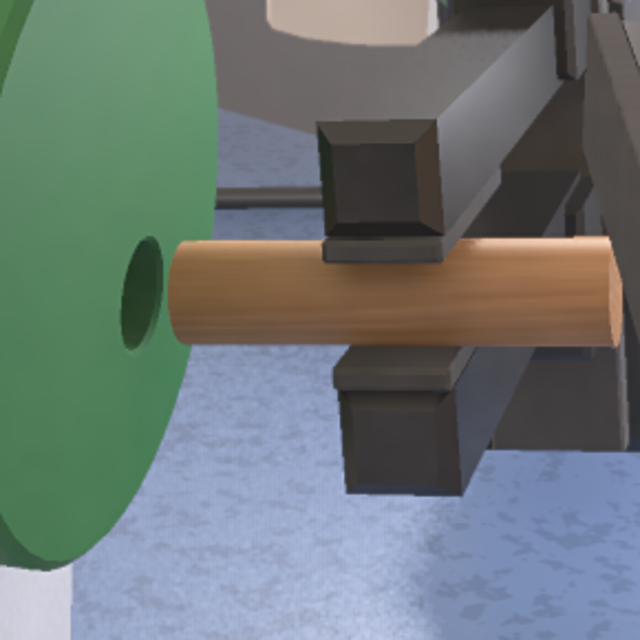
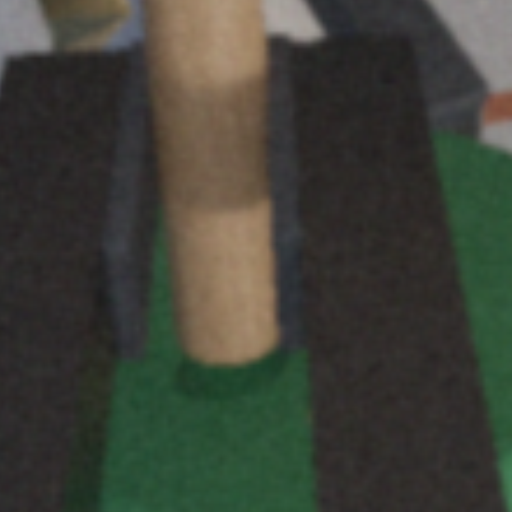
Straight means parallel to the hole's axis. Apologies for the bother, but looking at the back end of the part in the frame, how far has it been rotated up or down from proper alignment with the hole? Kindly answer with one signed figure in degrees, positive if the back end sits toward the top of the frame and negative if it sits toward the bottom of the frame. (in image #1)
+6°
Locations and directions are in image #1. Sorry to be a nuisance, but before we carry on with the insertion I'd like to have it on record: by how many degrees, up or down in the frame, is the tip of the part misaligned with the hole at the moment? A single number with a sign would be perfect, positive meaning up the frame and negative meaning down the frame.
-6°
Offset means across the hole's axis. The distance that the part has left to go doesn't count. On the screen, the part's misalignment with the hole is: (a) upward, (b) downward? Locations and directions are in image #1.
(a) upward
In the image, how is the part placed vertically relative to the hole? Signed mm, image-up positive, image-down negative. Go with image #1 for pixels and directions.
+1 mm
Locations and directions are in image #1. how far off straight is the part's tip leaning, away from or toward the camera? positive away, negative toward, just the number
+2°
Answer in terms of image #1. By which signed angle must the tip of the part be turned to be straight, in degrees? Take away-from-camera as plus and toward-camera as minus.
-2°
